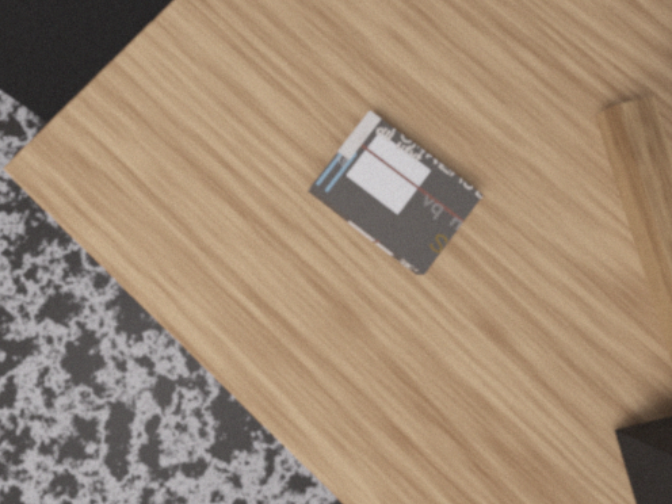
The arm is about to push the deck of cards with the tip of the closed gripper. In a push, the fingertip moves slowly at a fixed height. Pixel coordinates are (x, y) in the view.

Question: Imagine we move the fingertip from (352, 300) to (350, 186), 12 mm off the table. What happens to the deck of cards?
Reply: It slides, and turns clockwise by about 30° (seen from above).
